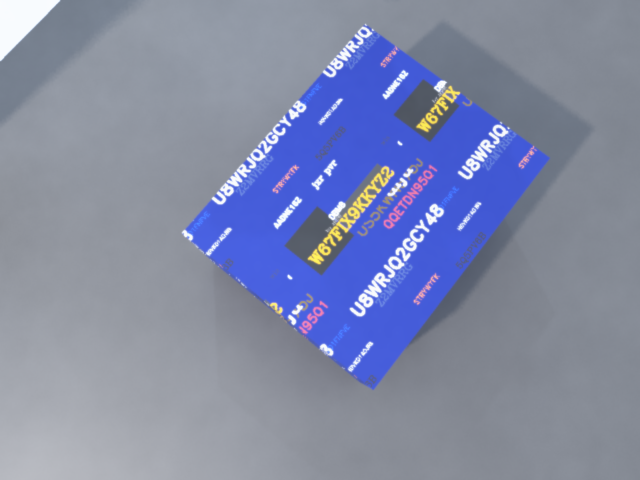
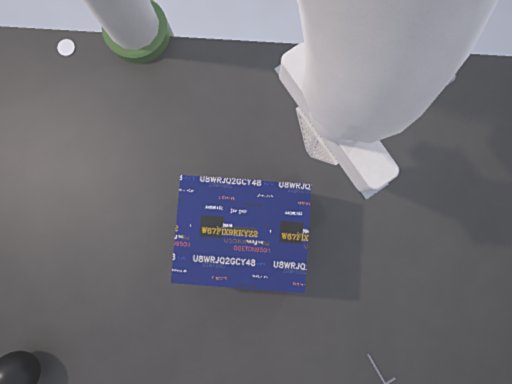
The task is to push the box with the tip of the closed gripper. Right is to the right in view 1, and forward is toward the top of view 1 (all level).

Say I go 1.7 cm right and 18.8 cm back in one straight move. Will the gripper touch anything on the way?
Yes.
